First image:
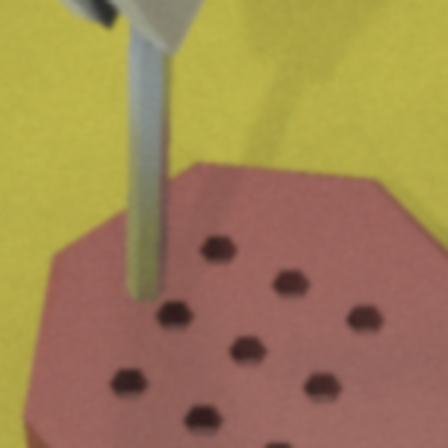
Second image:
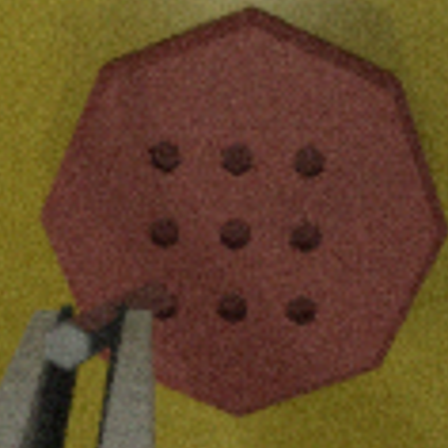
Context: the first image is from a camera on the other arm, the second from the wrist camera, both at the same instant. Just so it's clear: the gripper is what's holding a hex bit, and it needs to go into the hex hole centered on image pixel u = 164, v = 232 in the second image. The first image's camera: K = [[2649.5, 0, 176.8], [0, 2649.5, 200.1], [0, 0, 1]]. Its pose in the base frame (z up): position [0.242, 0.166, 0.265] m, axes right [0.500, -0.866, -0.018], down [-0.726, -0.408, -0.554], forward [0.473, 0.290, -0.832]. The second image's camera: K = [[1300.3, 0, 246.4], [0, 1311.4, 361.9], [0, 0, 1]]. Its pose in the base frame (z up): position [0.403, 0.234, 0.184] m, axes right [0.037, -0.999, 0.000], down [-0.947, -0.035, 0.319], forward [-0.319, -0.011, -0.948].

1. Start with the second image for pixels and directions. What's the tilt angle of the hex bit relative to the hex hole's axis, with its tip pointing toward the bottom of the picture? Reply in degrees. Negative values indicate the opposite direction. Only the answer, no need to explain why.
+11
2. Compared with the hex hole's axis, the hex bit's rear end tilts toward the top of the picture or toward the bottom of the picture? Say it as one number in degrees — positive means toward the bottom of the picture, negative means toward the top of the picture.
-11
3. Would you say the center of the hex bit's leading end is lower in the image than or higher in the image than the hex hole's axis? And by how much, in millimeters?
5.0 mm lower
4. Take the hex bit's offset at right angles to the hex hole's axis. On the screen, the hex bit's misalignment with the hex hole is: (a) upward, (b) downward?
(b) downward
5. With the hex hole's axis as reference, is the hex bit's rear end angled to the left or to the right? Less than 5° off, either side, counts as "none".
none
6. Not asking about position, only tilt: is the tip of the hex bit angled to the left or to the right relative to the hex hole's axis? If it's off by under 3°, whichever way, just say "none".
Right
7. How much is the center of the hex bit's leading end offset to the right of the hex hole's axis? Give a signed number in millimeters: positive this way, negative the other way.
-0.4
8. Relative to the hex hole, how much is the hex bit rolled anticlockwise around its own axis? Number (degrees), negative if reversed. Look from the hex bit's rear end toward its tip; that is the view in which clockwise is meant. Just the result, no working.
+2
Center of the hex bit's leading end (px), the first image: [146, 290]
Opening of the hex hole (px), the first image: [174, 316]
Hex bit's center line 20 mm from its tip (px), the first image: [149, 147]
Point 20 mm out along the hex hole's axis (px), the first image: [170, 212]
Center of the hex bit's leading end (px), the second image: [155, 296]
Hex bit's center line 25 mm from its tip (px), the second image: [122, 315]
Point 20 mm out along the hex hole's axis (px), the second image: [153, 273]
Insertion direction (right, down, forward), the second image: [0.00, -0.32, 0.95]
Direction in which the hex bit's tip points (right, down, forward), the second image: [0.06, -0.12, 0.99]
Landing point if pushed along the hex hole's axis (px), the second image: [162, 270]
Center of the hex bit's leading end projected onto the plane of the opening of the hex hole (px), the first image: [149, 350]
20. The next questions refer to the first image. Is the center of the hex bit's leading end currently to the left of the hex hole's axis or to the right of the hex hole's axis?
Left
